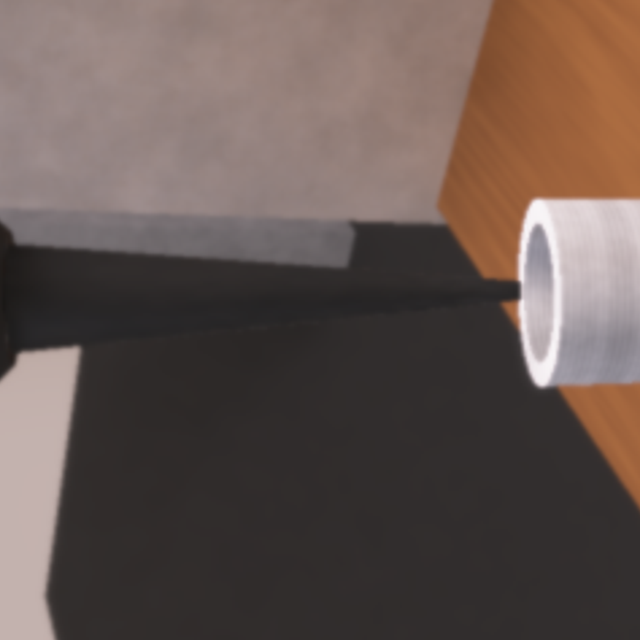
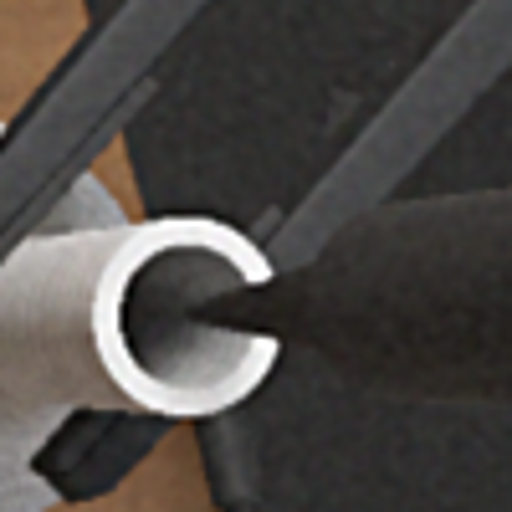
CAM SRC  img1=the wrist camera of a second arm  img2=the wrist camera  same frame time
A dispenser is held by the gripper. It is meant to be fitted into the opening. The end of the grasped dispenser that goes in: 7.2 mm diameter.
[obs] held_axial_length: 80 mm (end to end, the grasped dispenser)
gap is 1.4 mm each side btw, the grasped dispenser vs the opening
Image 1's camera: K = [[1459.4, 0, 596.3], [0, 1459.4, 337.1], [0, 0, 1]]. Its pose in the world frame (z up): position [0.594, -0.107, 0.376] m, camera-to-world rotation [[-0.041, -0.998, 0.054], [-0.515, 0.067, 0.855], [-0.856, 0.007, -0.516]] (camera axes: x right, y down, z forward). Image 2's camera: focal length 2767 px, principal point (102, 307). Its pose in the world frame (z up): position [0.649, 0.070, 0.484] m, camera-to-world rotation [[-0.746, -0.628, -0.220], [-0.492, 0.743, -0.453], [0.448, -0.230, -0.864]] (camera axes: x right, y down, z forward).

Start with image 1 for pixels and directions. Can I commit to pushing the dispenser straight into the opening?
Yes. It's lined up and straight, so slide it straight in.
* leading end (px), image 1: (520, 290)
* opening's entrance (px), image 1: (538, 293)
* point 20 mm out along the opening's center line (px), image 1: (249, 298)
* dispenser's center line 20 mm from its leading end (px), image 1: (228, 295)
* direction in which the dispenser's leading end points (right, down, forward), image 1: [0.97, -0.02, 0.26]
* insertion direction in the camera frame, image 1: [0.97, -0.03, 0.26]
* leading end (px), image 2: (194, 312)
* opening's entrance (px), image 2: (188, 316)
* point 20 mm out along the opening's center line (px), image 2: (295, 313)
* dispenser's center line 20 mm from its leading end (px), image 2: (303, 307)
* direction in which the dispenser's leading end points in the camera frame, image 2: [-0.29, 0.02, 0.96]
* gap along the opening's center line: 1 mm
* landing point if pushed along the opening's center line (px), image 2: (188, 312)
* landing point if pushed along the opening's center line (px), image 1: (539, 290)
